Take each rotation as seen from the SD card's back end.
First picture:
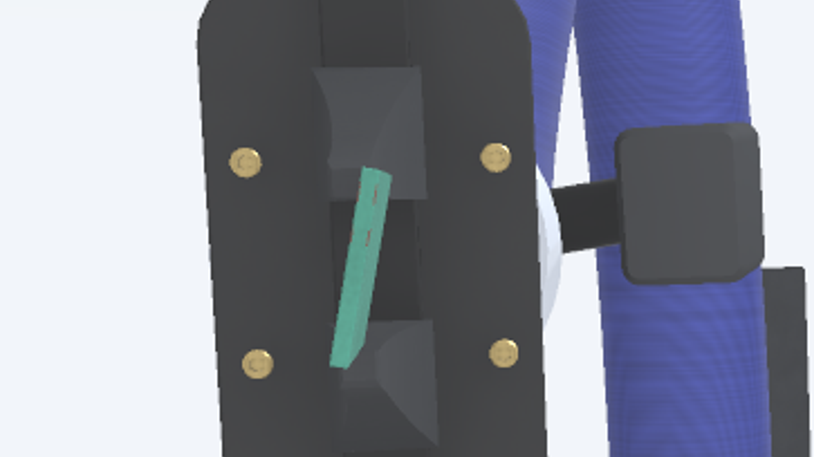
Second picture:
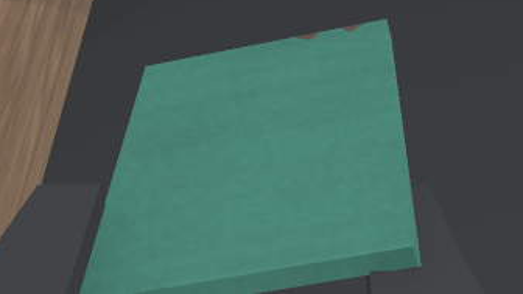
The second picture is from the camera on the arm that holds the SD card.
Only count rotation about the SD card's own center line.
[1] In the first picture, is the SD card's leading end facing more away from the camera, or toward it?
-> toward
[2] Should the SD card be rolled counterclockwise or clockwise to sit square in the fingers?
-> clockwise
